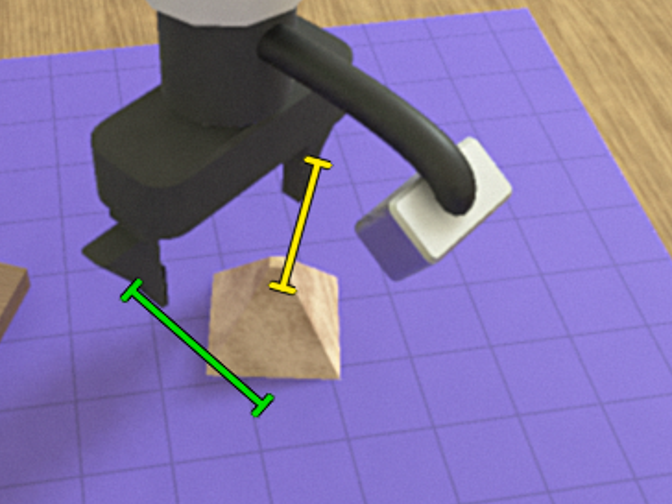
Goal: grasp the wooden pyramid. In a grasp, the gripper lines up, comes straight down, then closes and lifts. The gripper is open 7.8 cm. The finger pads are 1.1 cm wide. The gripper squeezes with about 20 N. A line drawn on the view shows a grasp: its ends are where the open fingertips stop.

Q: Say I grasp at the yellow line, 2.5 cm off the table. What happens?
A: A finger hits the wooden pyramid on the way in.
